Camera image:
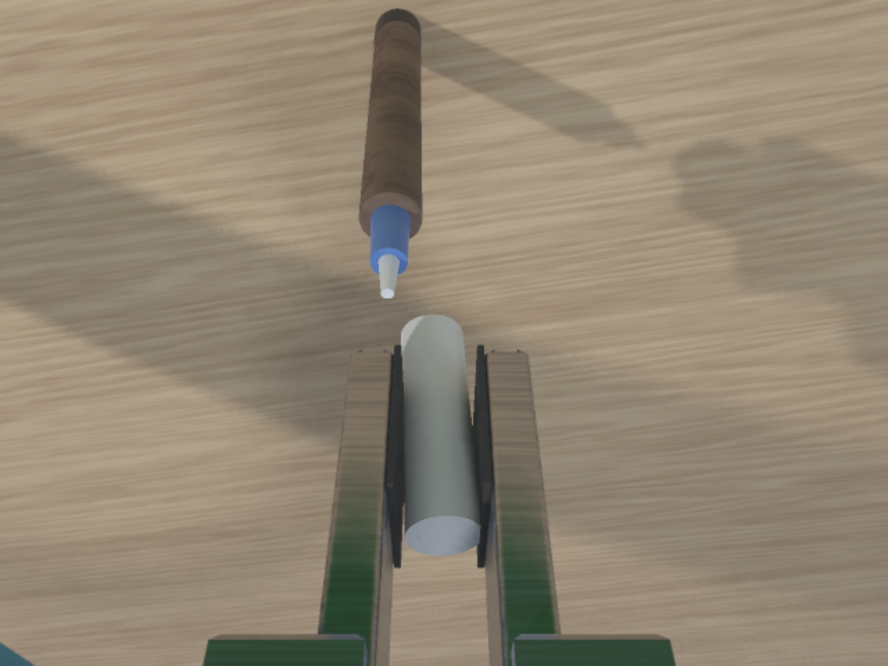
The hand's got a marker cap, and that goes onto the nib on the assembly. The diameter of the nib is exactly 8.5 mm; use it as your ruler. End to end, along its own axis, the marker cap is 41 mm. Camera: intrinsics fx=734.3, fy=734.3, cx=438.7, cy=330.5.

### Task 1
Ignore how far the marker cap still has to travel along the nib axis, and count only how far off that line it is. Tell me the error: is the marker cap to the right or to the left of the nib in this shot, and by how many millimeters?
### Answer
To the right, 8.4 millimeters
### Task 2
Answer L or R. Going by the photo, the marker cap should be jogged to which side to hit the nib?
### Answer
L
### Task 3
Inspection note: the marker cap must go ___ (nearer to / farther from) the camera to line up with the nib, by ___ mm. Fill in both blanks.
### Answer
Nearer to, 1.7 mm
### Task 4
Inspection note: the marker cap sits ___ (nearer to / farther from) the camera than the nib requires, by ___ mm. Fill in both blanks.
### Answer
Farther from, 1.7 mm
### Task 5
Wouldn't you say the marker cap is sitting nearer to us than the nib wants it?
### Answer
No
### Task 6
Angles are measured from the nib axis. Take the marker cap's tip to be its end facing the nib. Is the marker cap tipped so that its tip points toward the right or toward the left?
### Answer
Its tip points toward the left.
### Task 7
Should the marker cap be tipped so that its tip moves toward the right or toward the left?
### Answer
Its tip should move toward the right.
